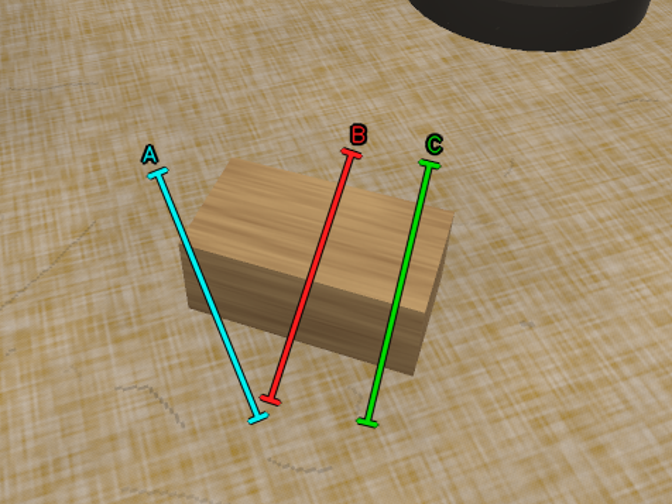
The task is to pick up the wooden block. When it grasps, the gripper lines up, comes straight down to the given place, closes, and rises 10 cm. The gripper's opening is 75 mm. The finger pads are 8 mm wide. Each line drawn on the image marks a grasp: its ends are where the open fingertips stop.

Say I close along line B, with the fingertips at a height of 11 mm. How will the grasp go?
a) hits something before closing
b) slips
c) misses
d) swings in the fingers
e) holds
e
